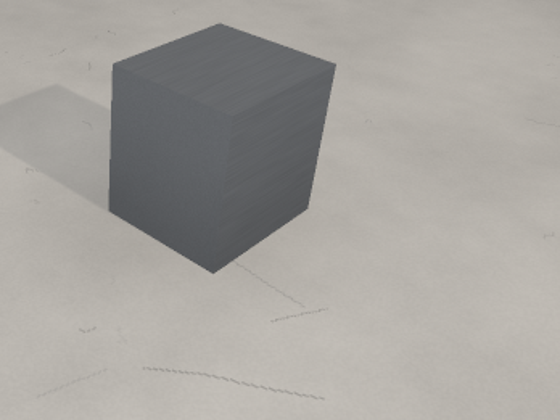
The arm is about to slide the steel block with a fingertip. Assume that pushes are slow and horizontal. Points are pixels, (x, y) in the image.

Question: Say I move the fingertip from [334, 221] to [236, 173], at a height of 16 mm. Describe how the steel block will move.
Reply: It slides along with almost no turn.
